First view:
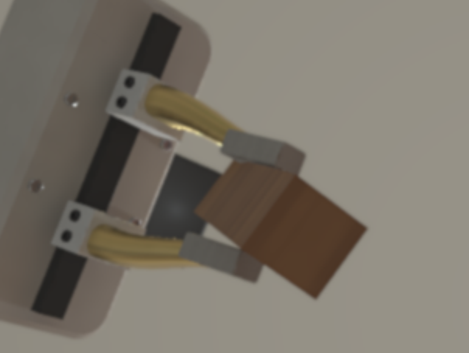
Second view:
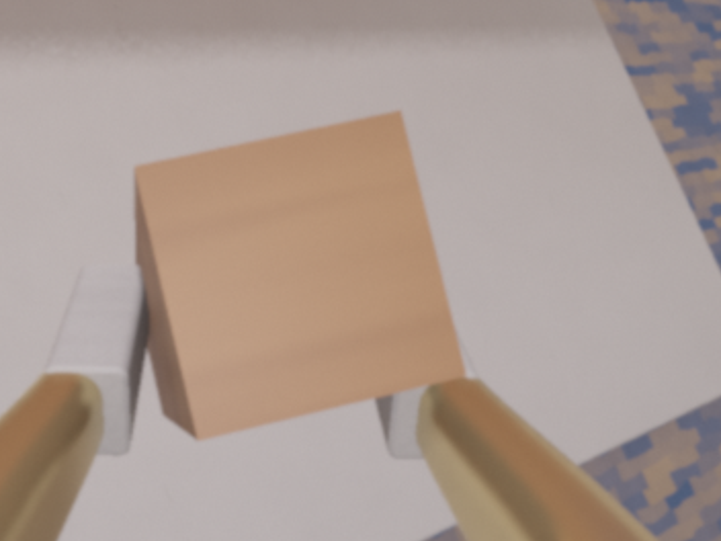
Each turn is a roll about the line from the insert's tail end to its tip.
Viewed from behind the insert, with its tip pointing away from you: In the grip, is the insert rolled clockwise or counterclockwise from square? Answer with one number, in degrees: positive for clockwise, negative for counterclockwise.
-14
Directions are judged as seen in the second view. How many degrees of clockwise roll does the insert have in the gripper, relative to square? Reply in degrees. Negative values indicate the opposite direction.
-14
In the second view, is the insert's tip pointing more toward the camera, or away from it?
Away
